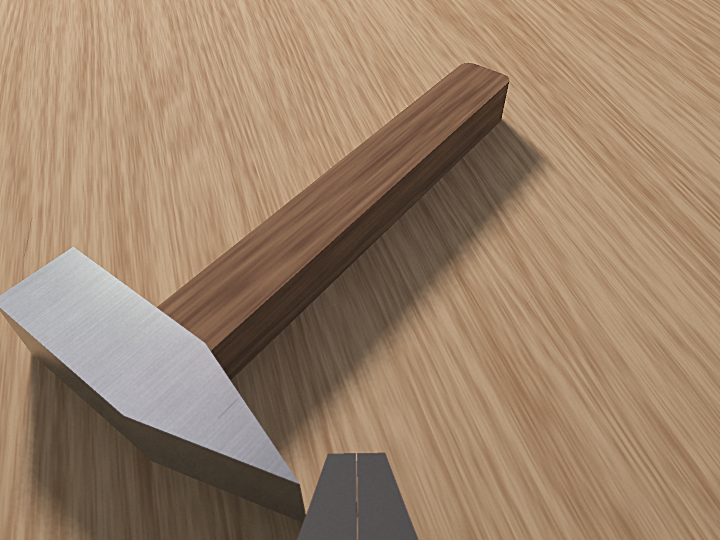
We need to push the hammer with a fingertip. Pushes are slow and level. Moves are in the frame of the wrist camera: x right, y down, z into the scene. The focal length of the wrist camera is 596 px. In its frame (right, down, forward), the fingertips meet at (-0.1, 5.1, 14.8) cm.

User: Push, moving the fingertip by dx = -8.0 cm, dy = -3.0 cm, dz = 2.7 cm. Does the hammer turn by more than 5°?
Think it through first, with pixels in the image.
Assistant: The push goes from (356, 474) to (83, 341).
In the image, it goes mostly left.
The center of mass is at (168, 347). Projected to the push's height, it's at (163, 336).
The push's line passes below the center of mass.
Pushing left, below the center of mass, turns it clockwise.
Answer: Yes

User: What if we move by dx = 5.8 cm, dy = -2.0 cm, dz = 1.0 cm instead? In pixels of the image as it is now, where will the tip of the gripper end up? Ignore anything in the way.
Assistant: (574, 386)

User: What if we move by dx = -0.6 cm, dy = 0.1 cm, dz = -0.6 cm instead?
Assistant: (329, 487)

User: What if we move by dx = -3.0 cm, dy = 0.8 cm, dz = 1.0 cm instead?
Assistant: (242, 492)

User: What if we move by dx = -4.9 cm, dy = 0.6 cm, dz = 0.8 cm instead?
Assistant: (168, 489)
